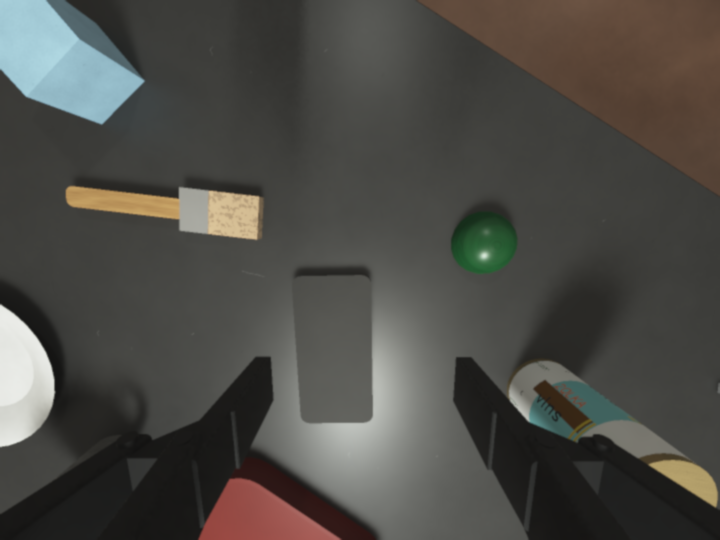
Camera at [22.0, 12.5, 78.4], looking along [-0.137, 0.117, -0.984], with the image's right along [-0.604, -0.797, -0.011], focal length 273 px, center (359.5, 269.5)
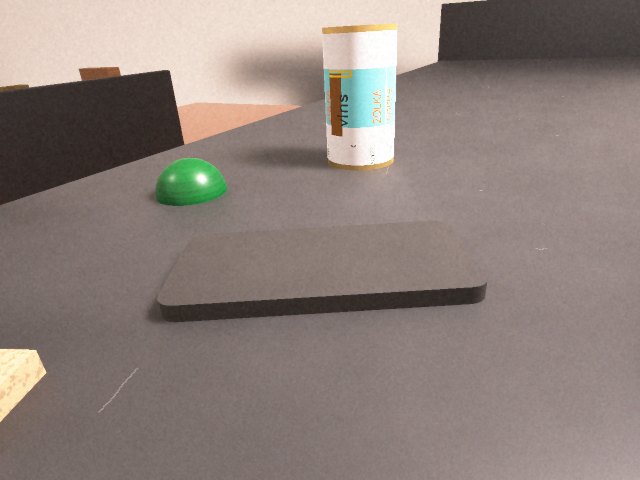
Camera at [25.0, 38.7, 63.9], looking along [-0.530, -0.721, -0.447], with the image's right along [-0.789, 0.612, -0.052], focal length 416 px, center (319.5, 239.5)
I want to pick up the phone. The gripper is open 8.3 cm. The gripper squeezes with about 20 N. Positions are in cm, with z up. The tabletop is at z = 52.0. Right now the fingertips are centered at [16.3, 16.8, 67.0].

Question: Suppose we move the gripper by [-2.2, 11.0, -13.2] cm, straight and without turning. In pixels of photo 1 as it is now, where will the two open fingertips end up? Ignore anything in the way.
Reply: [246, 378] and [329, 379]

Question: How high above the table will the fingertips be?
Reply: 1.8 cm

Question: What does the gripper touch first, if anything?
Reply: Nothing

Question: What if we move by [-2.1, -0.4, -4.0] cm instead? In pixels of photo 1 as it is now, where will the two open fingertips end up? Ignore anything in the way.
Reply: [321, 363] and [457, 363]

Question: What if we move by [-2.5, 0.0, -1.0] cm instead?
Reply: [310, 403] and [475, 403]
